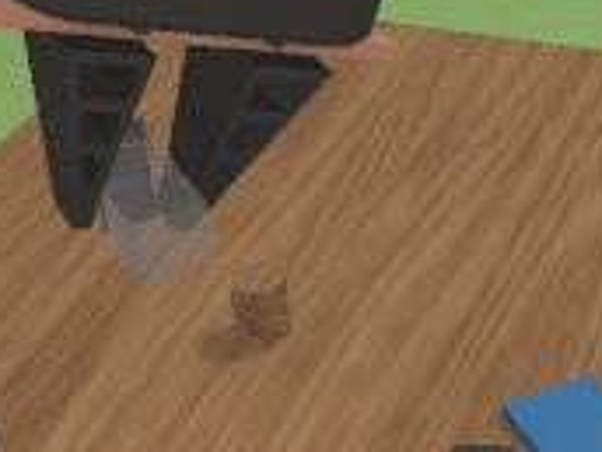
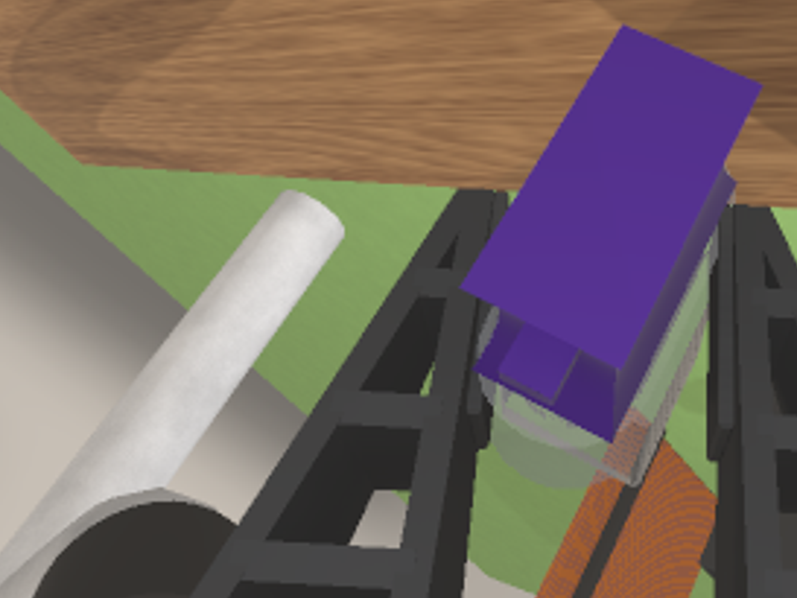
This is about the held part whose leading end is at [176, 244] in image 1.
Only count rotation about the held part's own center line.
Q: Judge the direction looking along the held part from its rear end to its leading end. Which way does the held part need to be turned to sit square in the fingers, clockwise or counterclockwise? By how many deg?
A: 23° counterclockwise
